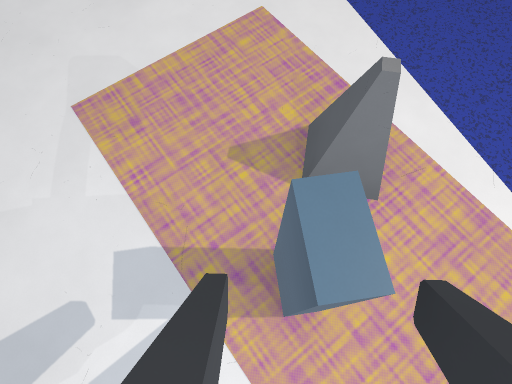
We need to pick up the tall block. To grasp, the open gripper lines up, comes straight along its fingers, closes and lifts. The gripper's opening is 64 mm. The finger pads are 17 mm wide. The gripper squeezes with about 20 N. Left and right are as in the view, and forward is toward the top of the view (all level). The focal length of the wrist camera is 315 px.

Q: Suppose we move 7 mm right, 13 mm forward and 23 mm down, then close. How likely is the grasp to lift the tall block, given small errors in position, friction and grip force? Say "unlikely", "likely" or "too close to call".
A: likely

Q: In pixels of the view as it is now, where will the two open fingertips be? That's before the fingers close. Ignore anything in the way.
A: (249, 266) and (400, 270)

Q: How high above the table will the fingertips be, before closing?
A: 84 mm

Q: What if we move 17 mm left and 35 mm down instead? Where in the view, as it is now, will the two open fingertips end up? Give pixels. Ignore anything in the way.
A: (196, 301) and (341, 305)

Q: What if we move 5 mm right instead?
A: (241, 293) and (429, 299)
